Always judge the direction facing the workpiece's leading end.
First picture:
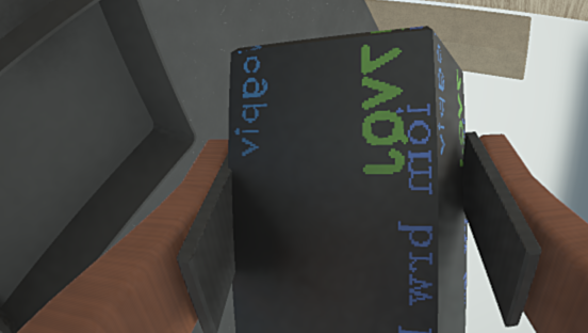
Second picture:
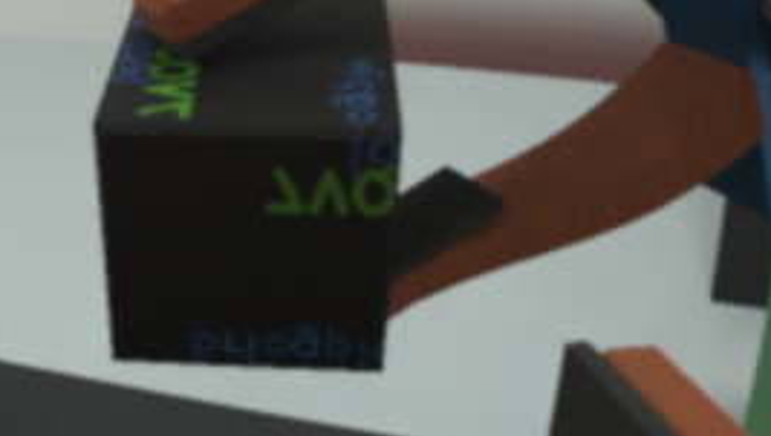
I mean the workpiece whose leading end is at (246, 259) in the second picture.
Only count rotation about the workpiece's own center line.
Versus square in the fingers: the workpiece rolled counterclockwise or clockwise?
clockwise
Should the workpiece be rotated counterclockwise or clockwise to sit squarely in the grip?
counterclockwise
